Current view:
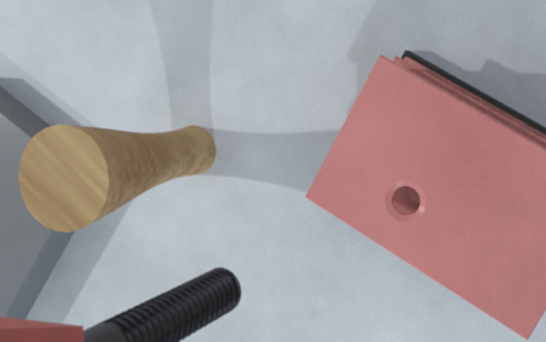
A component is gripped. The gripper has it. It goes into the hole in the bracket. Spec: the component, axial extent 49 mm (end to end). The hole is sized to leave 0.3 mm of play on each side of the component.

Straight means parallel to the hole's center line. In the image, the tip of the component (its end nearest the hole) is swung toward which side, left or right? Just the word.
right

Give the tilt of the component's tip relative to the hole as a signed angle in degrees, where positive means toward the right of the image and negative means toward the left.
+6.0°

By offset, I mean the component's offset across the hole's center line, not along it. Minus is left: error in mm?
-12 mm

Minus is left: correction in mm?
12 mm

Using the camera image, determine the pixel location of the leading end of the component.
(223, 289)

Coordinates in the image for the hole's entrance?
(405, 201)

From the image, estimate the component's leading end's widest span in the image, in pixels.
45 px

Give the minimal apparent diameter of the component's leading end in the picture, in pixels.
36 px

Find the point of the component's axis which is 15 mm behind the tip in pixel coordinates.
(162, 321)

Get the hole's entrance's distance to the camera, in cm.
18.8 cm

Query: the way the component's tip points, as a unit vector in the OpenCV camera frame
[0.35, -0.02, 0.94]

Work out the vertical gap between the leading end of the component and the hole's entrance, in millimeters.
79 mm

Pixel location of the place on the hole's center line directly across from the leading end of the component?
(288, 295)

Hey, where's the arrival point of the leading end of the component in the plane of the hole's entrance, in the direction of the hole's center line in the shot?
(364, 199)

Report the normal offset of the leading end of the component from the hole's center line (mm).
12 mm

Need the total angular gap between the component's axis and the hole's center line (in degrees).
6.0°
